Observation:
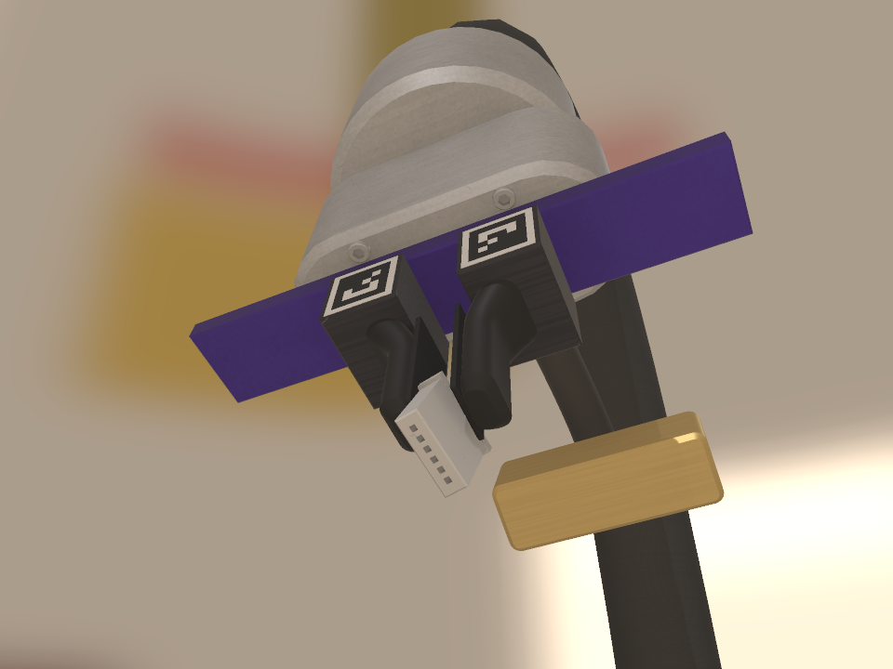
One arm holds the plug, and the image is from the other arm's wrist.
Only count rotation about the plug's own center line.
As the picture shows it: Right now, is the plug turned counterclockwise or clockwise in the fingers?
counterclockwise
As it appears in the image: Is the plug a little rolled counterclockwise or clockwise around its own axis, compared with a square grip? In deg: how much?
13° counterclockwise
